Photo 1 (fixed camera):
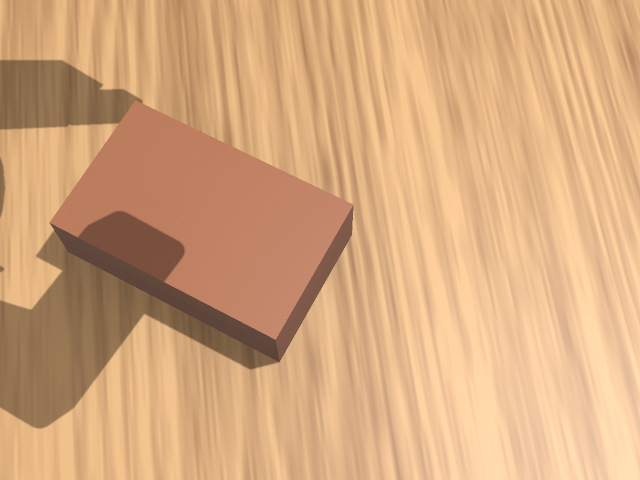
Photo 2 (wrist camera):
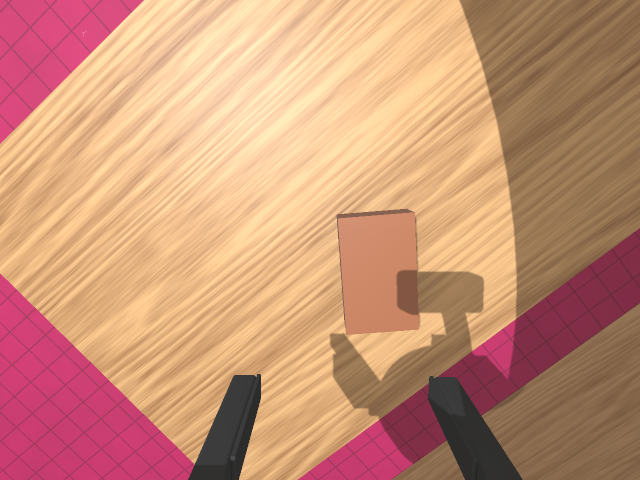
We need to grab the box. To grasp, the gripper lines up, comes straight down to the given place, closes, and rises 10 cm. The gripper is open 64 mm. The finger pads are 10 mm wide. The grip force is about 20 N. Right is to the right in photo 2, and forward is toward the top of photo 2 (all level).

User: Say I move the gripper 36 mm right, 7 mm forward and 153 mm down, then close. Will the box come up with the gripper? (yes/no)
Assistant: yes
